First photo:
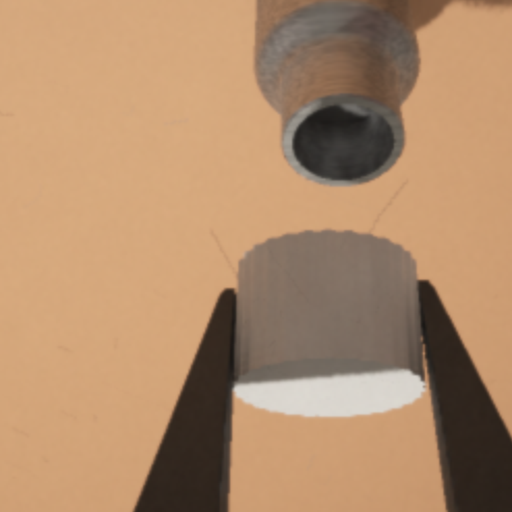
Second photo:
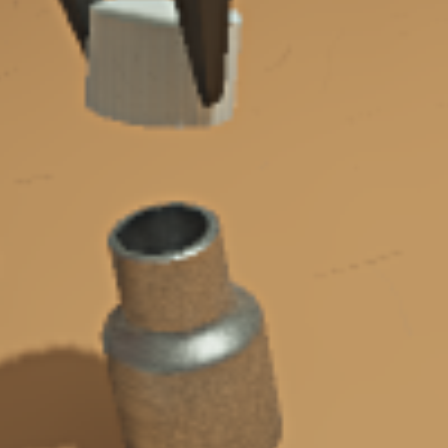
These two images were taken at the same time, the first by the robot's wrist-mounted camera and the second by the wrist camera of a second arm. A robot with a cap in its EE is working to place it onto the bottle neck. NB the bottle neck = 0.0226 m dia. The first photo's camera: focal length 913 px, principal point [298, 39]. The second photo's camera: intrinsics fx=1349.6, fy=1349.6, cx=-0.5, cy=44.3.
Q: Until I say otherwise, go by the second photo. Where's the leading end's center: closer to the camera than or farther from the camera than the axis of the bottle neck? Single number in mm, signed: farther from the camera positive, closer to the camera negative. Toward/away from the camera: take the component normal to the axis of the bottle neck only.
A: -2.3
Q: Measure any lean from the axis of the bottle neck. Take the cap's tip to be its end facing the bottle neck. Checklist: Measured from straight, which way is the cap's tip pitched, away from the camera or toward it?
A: The tip is pitched 9° toward the camera.
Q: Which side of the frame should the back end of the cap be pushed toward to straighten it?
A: Left
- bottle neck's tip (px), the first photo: [343, 143]
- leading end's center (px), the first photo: [327, 268]
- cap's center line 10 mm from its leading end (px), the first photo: [328, 331]
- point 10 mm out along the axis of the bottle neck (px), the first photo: [346, 182]
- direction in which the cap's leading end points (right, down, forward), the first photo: [0.01, -0.79, 0.61]
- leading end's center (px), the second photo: [158, 107]
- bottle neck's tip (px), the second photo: [163, 229]
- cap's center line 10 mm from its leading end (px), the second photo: [162, 56]
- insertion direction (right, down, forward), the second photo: [0.21, 0.91, 0.35]
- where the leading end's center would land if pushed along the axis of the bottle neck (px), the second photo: [182, 232]
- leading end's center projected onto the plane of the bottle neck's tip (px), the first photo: [321, 150]
